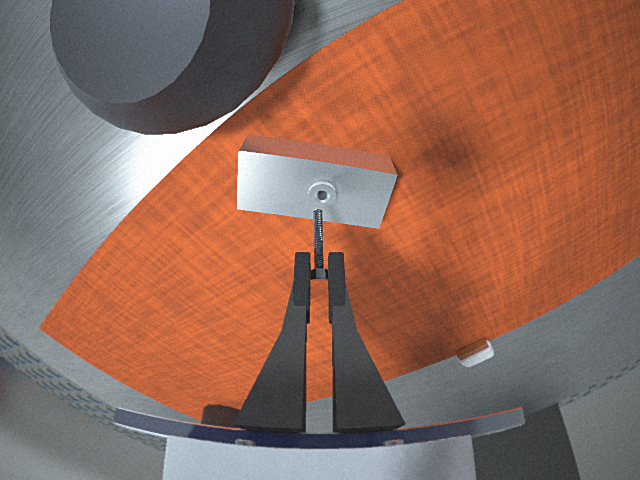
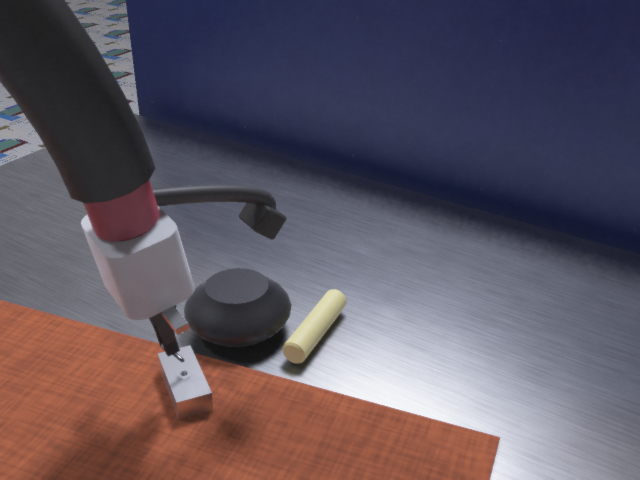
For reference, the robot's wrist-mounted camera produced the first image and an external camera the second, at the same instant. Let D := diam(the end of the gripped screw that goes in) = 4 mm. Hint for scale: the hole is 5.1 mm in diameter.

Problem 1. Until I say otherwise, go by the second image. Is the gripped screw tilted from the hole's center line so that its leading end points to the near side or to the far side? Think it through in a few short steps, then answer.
Leading end at (182, 360)
10 mm back along its center line: (176, 355)
If it were straight, that would be at (182, 351)
The difference has a component of 1.5 px to the near side
At about 0.73 px/mm, that's 1.5 / 0.73 = 2.1 mm
Its back end leans asin(2.1 / 10) = 12° that way, so its leading end points to the far side
So: far side
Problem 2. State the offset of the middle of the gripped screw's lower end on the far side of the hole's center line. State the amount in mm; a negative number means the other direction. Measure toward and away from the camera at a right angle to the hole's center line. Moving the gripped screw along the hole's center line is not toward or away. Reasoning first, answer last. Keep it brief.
The second image: leading end at (182, 360), hole at (184, 373)
The first image: leading end at (317, 210), hole at (322, 196)
Let g be the gap along the axis, d the offset away from the second image's camera, and s the offset to the right in the second image
s ≈ 0.2 mm
In the second image it looks 11.0 mm out along the axis: 0.77 g + 0.64 d = 11.0
In the first image it looks -1.9 mm across the axis (right is positive): -0.93 d + 0.36 s = -1.9
Solving: g = 12.5 mm, d = 2.1 mm
So: 2.1
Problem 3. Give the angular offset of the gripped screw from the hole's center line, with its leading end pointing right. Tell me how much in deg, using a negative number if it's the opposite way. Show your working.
Leading end at (182, 360)
10 mm back along its center line: (176, 355)
If it were straight, that would be at (182, 351)
The difference has a component of 5.8 px left
At about 1.18 px/mm, that's 5.8 / 1.18 = 4.9 mm
Its back end leans asin(4.9 / 10) = 29° that way, so its leading end points right
So: 29
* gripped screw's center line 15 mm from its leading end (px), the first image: (318, 245)
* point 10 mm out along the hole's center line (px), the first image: (322, 209)
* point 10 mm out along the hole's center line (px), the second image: (183, 364)
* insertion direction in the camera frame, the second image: [-0.01, 0.86, 0.51]
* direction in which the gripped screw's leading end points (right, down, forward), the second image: [0.43, 0.57, 0.70]
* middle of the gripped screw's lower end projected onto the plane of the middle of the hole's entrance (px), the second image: (184, 371)
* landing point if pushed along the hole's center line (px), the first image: (317, 194)
